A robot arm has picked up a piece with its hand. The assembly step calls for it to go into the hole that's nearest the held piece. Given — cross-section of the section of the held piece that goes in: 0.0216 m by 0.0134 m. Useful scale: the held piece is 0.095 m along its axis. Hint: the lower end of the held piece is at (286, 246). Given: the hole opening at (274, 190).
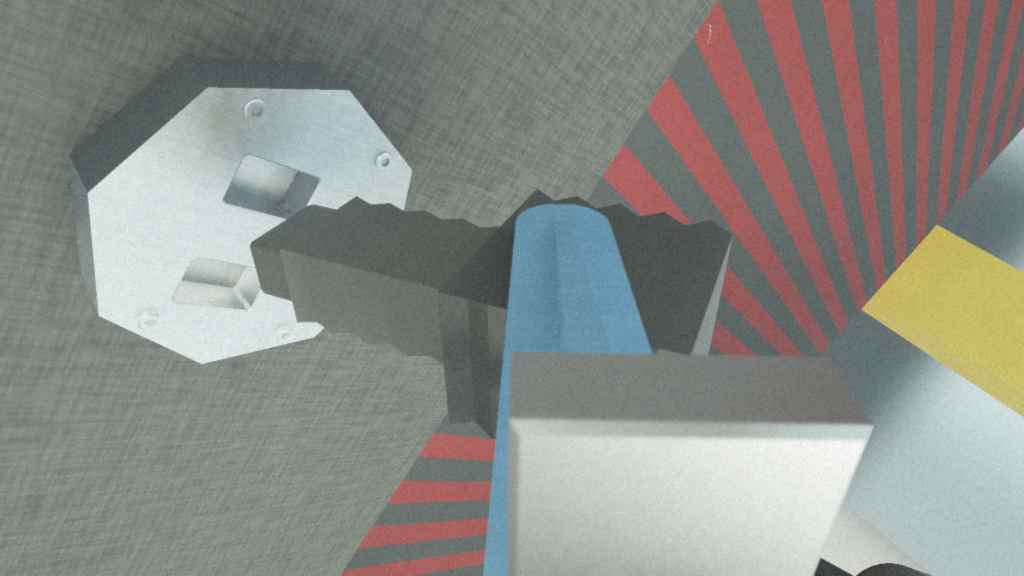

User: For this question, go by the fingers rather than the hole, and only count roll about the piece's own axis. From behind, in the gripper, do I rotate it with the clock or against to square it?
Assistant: with
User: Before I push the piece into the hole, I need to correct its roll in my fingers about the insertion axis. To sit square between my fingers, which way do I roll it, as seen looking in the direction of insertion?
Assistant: Clockwise
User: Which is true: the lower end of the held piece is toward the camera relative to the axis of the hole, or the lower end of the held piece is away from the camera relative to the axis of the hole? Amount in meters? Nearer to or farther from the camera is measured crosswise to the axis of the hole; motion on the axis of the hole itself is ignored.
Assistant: Toward, 0.0041 m
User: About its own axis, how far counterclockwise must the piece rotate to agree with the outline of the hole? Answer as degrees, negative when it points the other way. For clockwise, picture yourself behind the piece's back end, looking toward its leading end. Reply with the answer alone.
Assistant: -33
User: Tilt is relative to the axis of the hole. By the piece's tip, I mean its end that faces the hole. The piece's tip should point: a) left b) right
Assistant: b
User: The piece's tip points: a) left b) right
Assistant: a
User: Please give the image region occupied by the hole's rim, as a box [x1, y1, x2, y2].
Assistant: [222, 154, 322, 223]
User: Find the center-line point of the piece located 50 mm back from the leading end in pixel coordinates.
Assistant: (479, 295)
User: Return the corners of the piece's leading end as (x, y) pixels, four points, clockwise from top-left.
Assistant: (248, 243), (310, 203), (319, 249), (261, 292)
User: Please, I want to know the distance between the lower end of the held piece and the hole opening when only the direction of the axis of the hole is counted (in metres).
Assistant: 0.0247 m
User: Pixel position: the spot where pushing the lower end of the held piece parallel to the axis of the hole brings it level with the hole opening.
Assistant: (246, 193)
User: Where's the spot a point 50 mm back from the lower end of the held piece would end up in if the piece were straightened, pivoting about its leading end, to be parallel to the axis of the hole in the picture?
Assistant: (396, 389)
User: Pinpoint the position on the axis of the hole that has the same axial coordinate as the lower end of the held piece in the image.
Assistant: (316, 242)
